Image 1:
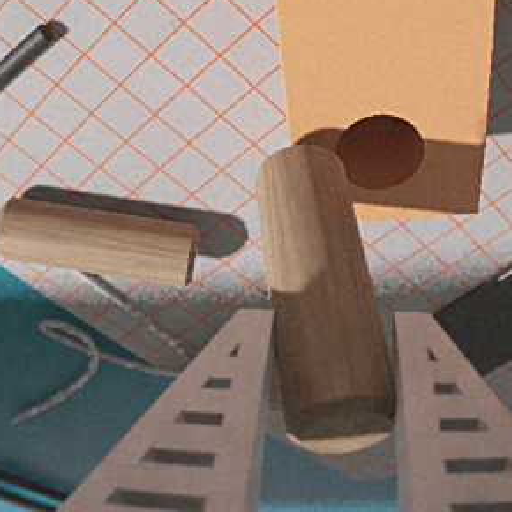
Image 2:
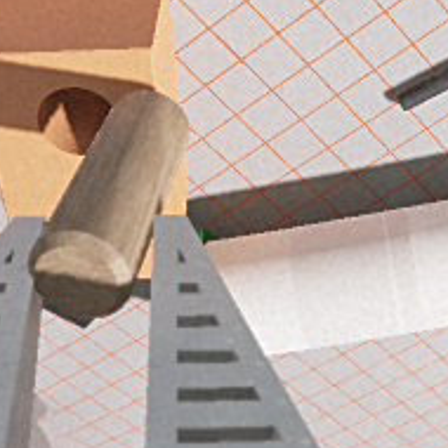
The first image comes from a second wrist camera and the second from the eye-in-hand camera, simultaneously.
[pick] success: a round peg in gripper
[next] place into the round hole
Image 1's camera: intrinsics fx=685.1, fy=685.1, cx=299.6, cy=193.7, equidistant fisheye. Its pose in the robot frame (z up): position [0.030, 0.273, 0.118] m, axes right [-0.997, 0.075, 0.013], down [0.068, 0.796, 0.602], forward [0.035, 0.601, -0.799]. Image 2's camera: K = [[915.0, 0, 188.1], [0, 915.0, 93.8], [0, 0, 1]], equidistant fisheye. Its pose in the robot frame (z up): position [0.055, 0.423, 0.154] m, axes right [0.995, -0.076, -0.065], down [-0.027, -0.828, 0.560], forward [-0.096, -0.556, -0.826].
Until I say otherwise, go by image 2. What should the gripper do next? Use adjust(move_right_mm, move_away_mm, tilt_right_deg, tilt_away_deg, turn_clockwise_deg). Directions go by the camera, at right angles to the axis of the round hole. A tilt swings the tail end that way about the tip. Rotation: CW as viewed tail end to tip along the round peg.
adjust(-12.1, 4.7, 8, 7, 0)
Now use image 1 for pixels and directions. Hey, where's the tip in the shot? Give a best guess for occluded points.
[298, 171]
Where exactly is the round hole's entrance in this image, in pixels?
[379, 153]
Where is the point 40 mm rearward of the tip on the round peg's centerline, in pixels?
[340, 401]
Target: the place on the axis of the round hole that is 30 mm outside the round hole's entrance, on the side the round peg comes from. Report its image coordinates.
[404, 286]
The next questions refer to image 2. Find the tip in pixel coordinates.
[150, 124]
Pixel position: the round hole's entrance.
[78, 122]
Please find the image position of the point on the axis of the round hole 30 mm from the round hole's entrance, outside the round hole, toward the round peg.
[45, 241]
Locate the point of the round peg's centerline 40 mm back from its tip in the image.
[85, 262]
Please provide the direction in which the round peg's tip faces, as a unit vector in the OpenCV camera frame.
[0.18, -0.42, 0.89]
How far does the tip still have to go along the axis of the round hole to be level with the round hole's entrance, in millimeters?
2.3 mm
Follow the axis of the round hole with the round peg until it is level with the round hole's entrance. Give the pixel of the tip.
[152, 116]
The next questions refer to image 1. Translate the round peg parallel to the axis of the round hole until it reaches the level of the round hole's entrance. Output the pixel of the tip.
[298, 163]
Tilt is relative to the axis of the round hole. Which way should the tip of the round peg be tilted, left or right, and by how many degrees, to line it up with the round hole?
Right, 5 degrees
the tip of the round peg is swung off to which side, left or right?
left
